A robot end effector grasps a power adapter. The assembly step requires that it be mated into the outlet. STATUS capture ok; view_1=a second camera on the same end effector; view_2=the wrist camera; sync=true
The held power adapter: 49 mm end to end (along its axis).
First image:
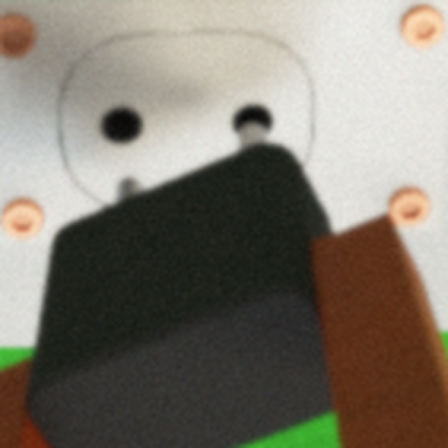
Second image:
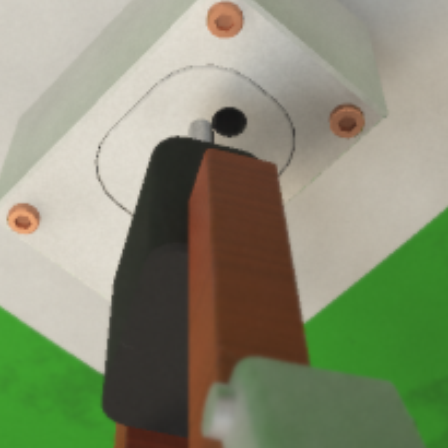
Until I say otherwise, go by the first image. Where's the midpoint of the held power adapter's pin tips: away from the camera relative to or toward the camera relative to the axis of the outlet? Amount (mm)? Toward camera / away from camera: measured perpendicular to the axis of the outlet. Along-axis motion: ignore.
away, 1.5 mm
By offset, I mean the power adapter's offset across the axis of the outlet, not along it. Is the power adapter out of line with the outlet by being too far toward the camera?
No
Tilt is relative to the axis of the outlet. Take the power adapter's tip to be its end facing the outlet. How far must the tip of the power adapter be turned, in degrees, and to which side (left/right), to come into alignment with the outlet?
3.4 degrees, left
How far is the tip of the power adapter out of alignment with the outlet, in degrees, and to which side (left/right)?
3.4 degrees, right
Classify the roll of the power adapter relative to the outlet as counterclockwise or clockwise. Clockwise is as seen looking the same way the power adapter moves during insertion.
counterclockwise
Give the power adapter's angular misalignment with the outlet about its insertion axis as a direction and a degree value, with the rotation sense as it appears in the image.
anticlockwise 26.2 deg
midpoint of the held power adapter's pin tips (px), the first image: (190, 162)
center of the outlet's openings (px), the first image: (187, 124)
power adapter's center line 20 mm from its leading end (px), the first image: (190, 244)
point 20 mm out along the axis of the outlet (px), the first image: (196, 199)
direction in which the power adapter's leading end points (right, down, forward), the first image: [0.00, -0.38, 0.92]
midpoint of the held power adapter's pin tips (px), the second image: (186, 174)
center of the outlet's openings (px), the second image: (194, 154)
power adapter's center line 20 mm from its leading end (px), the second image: (186, 237)
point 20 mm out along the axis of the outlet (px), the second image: (190, 217)
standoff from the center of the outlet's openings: 8.1 mm
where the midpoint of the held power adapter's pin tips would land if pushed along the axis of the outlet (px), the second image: (188, 150)
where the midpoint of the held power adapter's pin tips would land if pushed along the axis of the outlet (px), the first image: (187, 133)
